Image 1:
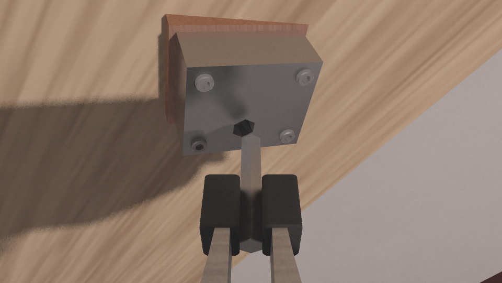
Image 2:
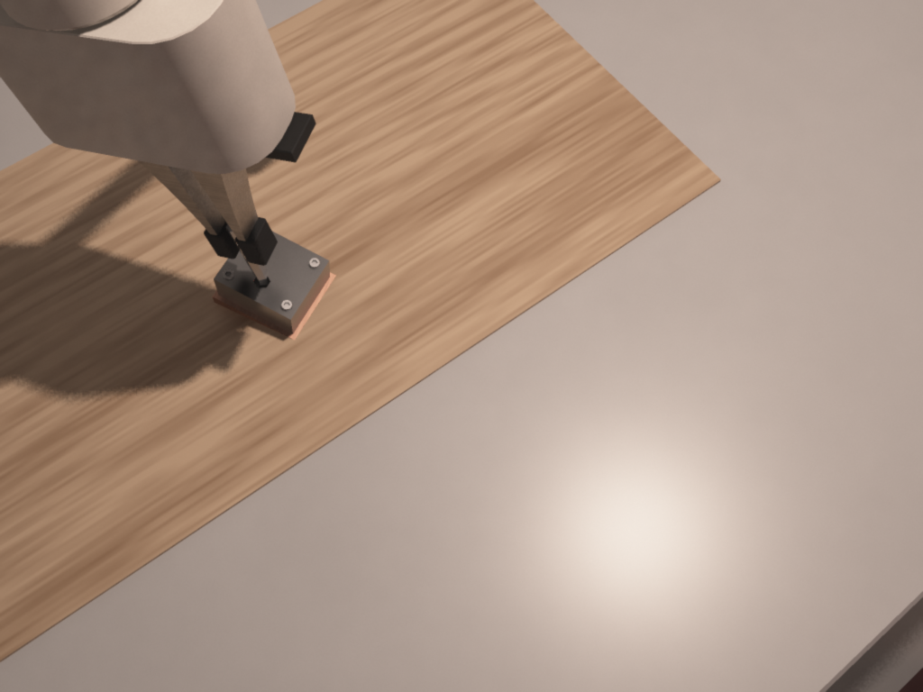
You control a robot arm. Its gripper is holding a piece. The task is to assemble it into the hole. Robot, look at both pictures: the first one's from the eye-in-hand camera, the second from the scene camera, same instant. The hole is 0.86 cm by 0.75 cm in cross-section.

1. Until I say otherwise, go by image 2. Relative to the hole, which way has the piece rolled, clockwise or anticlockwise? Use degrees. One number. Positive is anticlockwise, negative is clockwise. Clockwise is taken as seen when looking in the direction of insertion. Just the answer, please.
9

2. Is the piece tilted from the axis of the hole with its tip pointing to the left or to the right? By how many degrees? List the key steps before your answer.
Tip at (262, 274)
10 mm back along its center line: (255, 263)
If it were straight, that would be at (260, 266)
The difference has a component of 4.3 px to the left
At about 2.07 px/mm, that's 4.3 / 2.07 = 2.1 mm
Its tail end leans asin(2.1 / 10) = 12° that way, so its tip points to the right
Answer: right, 12 degrees

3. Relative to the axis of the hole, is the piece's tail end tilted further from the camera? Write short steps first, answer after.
Tip at (262, 274)
10 mm back along its center line: (255, 263)
If it were straight, that would be at (260, 266)
The difference has a component of 3.7 px further from the camera
At about 1.83 px/mm, that's 3.7 / 1.83 = 2.0 mm
Its tail end leans asin(2.0 / 10) = 12° that way, so its tip points nearer to the camera
Answer: yes
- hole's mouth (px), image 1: (243, 128)
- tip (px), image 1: (251, 141)
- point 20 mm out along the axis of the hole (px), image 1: (260, 170)
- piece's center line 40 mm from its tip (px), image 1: (251, 242)
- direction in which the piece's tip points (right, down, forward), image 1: [0.00, -0.69, 0.72]
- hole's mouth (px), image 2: (262, 281)
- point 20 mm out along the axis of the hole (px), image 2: (258, 263)
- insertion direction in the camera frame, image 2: [-0.11, 0.37, 0.92]
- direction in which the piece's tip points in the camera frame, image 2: [0.14, 0.49, 0.86]
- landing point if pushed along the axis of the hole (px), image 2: (263, 280)
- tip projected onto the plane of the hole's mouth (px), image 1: (245, 127)

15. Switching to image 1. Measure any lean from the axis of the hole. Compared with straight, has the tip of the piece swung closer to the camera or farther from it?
farther

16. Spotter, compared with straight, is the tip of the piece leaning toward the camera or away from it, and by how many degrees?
Away from the camera, 8°
